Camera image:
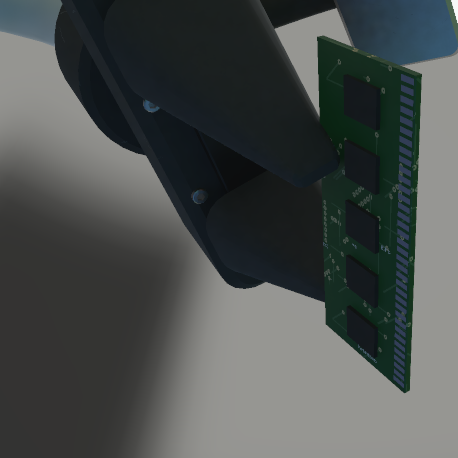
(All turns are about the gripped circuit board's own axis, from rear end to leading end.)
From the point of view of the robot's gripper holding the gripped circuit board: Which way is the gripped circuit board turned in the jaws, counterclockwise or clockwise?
counterclockwise
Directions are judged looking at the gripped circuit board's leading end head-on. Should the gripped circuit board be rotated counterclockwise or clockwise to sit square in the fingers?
counterclockwise
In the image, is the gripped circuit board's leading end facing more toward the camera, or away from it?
toward
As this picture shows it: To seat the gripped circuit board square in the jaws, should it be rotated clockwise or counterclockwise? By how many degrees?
counterclockwise, 18 degrees
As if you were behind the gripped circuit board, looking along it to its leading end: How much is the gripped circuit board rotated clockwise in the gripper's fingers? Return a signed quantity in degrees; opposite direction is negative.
-18
